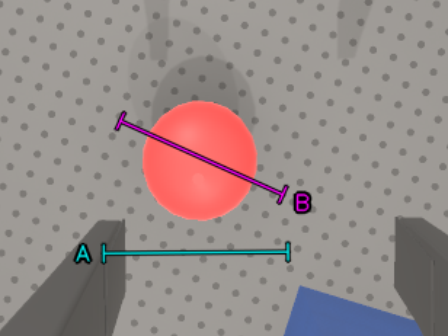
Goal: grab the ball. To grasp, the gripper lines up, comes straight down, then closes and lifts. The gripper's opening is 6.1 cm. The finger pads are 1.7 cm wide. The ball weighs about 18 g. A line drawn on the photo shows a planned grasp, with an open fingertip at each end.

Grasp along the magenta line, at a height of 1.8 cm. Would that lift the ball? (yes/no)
yes
